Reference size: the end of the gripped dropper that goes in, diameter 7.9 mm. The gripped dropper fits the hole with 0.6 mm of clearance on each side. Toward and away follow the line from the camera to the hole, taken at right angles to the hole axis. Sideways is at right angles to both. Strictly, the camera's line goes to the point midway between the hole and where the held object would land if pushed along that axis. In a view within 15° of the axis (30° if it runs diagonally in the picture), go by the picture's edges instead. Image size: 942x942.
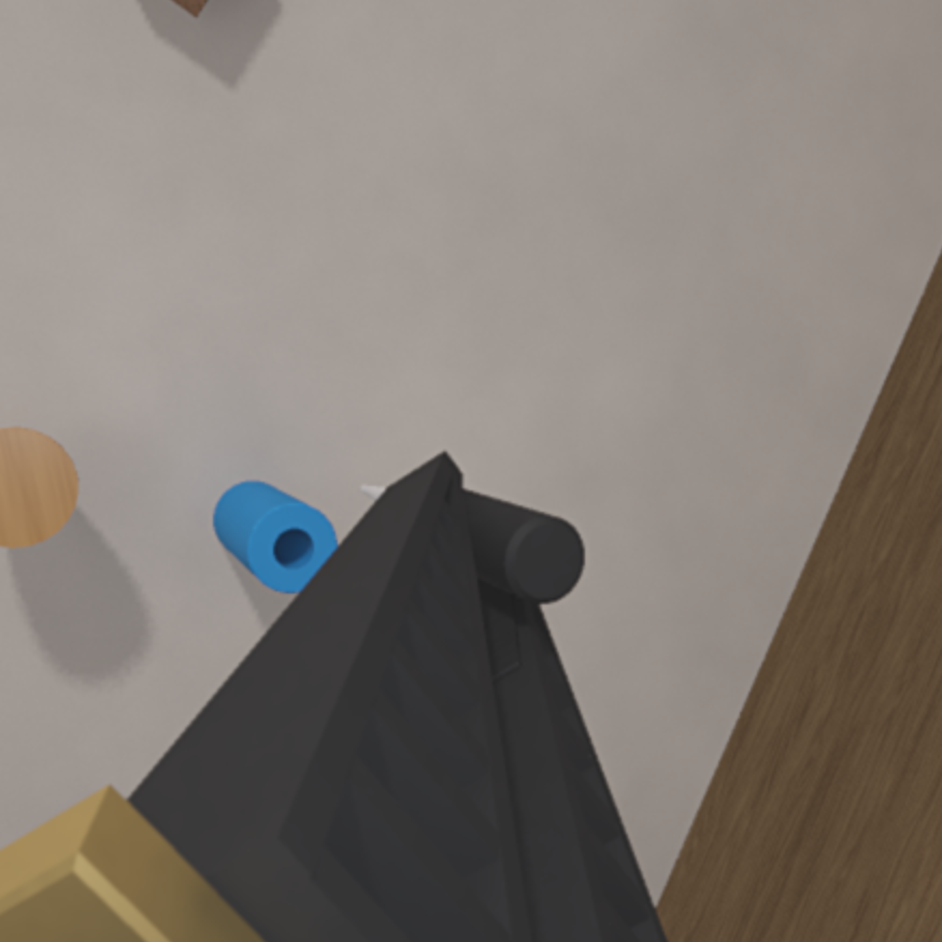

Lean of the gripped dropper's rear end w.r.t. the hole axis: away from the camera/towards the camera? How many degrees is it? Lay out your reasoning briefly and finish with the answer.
If it were straight, the gripped dropper would be seen about 19° from end-on
It's seen about 19° from end-on
Its rear end leans 19 - 19 = 0°
Answer: 0°
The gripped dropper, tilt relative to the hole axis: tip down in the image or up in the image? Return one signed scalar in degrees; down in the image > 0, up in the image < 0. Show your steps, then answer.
Tip at (363, 488)
50 mm back along its center line: (449, 522)
If it were straight, that would be at (449, 521)
The difference has a component of 0.5 px down in the image
At about 5.7 px/mm, that's 0.5 / 5.7 = 0.1 mm
Its rear end leans asin(0.1 / 50) = 0° that way
Answer: 0
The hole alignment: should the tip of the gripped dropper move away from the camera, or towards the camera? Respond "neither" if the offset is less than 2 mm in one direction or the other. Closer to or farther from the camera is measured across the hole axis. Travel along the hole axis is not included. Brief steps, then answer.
Tip at (363, 488), hole at (293, 548)
Gap along the axis ≈ 2.5 mm
Pushed straight in, it lands at (360, 487)
Its miss has a component of 30.0 px away from the camera
Scale that way ≈ 4.35 px/mm
Offset = 30.0 / 4.35 = 6.9 mm
Answer: towards
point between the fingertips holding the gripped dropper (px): (454, 520)
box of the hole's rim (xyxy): [273, 528, 314, 569]
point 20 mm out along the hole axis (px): (317, 565)
